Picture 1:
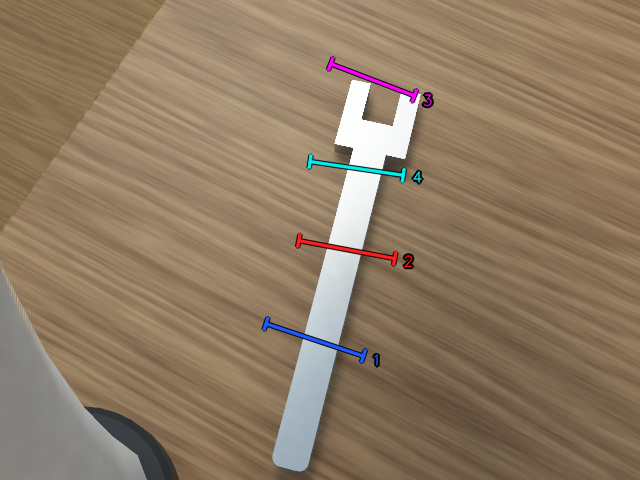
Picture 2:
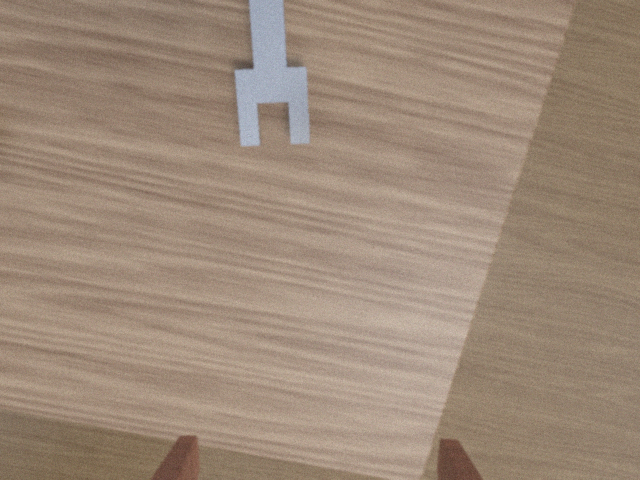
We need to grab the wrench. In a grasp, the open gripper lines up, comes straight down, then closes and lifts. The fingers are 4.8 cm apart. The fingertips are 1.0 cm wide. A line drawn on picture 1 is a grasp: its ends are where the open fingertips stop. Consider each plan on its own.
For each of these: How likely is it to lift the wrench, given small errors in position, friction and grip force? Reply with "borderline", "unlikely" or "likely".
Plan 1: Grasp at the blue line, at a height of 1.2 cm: unlikely
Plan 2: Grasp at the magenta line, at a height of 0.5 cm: unlikely
